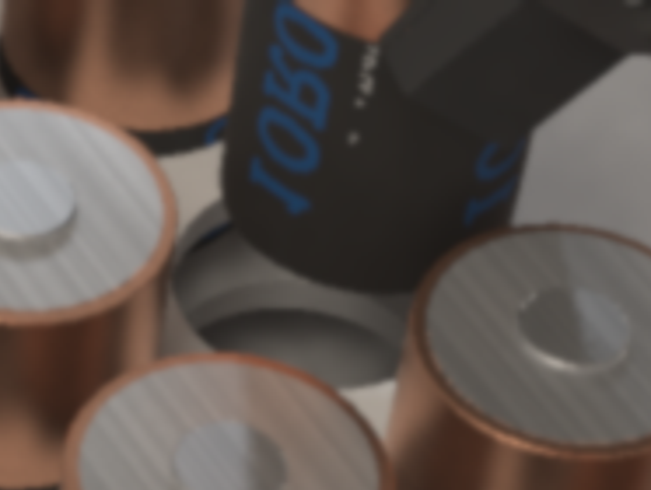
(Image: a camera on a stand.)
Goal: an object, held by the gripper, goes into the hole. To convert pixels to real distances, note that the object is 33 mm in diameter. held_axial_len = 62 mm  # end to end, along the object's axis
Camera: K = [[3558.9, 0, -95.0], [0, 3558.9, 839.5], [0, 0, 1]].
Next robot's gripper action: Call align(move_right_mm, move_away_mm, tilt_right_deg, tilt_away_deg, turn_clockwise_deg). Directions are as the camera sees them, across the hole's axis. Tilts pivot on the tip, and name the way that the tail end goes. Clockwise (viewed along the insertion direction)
align(-3.5, 1.7, 0, 0, 0)
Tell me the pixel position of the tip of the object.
(366, 190)
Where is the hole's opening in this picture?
(317, 281)
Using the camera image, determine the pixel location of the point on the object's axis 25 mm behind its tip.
(399, 16)
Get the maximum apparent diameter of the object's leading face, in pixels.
298 px
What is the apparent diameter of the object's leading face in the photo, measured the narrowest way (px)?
207 px
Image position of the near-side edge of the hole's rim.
(297, 387)
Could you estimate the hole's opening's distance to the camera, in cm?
41.7 cm
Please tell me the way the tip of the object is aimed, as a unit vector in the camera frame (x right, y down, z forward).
[-0.03, 0.58, 0.81]
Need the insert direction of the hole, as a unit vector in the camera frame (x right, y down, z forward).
[-0.03, 0.58, 0.81]
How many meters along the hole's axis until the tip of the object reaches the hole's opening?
0.017 m
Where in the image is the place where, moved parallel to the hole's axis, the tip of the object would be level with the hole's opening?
(346, 296)
